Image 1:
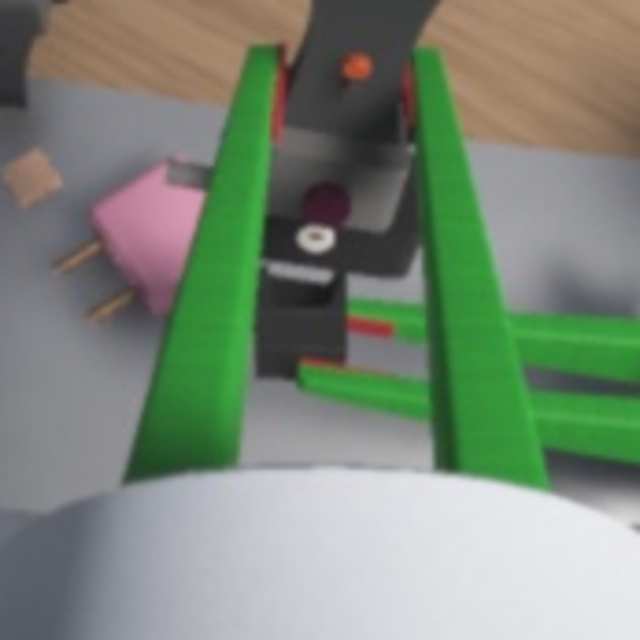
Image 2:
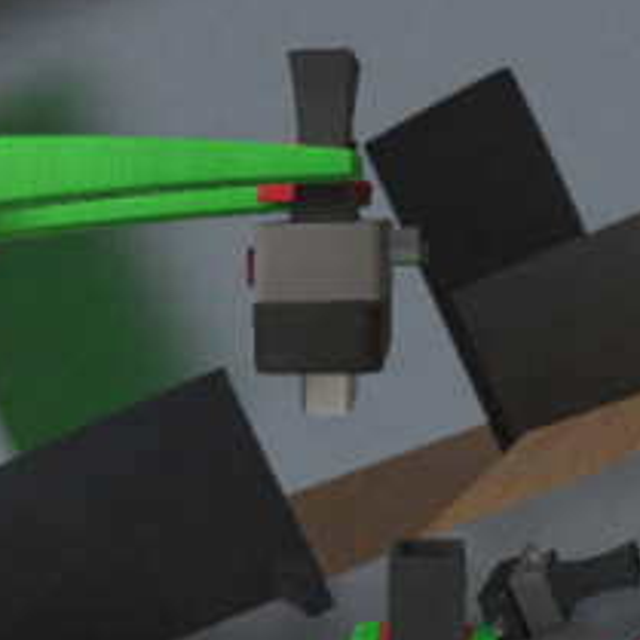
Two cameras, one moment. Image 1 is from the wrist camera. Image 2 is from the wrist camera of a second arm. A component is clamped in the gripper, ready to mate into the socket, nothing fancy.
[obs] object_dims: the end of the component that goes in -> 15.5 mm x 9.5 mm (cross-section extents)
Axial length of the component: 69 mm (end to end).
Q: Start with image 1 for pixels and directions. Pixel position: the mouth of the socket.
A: (301, 288)
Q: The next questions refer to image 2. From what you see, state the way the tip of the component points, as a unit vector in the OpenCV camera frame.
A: [-0.01, 0.94, 0.35]
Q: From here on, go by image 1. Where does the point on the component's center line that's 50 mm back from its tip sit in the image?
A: (354, 52)
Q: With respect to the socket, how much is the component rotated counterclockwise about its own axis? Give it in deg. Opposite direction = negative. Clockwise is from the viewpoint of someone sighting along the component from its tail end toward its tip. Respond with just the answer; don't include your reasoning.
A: 0.0
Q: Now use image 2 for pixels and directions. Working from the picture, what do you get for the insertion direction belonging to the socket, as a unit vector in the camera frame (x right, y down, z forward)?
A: [-0.03, 0.99, 0.16]
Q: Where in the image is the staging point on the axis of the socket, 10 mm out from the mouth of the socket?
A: (429, 499)
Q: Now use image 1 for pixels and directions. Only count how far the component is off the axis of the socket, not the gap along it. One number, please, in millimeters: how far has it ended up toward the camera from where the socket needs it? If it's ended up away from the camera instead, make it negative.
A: +20.4 mm
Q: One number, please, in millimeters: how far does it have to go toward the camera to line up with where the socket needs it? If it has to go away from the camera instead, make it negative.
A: -20.4 mm
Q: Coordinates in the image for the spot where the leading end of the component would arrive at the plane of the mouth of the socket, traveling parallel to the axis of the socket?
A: (301, 356)
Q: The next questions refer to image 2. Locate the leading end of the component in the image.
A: (329, 406)
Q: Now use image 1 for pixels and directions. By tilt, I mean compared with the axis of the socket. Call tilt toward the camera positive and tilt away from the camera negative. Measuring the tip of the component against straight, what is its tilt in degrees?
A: -1.8°
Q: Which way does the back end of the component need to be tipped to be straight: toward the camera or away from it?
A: The back end needs to be tipped away from the camera.
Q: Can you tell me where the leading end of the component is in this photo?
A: (299, 261)
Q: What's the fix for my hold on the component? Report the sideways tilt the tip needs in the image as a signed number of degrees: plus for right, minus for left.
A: 10.9°
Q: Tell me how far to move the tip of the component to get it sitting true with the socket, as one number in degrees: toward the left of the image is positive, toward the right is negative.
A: -10.9°
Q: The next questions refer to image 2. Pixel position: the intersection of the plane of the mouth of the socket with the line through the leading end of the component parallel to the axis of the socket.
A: (328, 545)
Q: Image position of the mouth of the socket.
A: (428, 548)
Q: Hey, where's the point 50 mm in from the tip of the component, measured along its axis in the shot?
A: (326, 152)
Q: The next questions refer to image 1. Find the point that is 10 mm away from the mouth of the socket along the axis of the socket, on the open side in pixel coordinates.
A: (300, 256)
